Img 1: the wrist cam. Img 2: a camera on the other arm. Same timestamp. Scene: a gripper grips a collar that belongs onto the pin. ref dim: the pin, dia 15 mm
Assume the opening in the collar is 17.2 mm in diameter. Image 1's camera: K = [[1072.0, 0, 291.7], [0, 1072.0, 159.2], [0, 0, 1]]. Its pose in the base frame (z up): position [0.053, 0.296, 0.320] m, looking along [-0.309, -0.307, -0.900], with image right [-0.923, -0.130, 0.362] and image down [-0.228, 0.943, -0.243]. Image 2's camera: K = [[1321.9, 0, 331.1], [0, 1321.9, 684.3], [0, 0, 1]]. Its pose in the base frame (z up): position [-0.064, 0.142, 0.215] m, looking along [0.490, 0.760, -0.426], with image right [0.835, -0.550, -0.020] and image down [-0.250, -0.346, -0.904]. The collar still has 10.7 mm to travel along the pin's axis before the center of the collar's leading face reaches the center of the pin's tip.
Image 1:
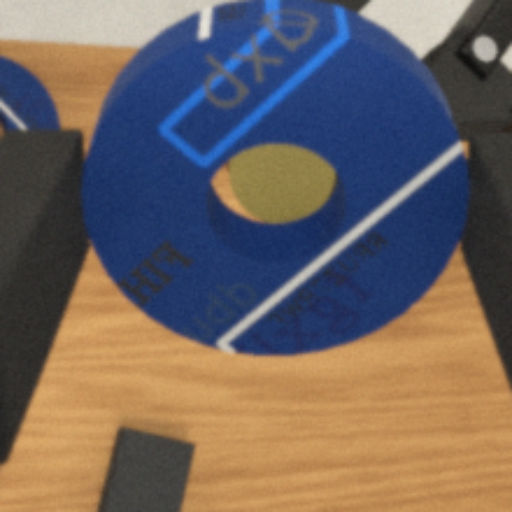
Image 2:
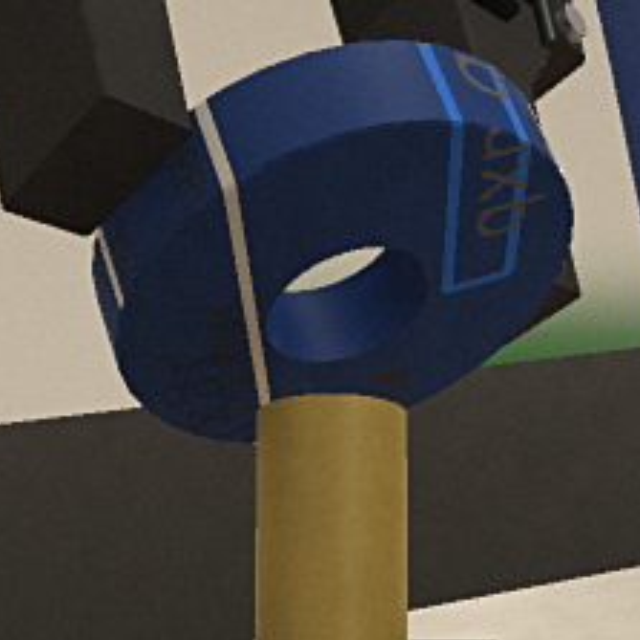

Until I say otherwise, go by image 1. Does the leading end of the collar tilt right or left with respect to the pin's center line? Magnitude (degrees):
left, 1.1 degrees
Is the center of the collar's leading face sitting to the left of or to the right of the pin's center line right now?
left
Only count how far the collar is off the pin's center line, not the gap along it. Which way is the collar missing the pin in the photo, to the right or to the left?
It's missing it to the left.
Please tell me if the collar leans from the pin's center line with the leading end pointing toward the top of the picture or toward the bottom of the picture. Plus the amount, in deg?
up, 24.0 degrees
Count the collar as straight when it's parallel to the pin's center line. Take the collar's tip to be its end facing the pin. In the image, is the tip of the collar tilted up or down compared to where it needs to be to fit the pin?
up
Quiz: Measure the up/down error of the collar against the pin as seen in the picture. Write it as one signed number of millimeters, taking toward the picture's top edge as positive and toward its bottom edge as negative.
+1.6 mm
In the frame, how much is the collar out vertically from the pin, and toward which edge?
1.6 mm, toward the top edge
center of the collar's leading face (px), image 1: [275, 167]
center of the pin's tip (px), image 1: [281, 171]
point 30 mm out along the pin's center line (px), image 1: [282, 198]
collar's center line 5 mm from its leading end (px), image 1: [275, 187]
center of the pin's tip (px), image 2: [331, 414]
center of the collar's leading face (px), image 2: [349, 307]
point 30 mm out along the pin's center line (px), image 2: [331, 121]
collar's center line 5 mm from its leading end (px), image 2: [334, 268]
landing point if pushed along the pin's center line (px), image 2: [349, 413]
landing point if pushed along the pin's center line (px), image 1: [275, 160]
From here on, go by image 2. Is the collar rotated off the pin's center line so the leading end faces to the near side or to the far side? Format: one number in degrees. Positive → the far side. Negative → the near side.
-16.6
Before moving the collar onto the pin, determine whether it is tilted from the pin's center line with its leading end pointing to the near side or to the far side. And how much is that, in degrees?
near side, 16.6 degrees
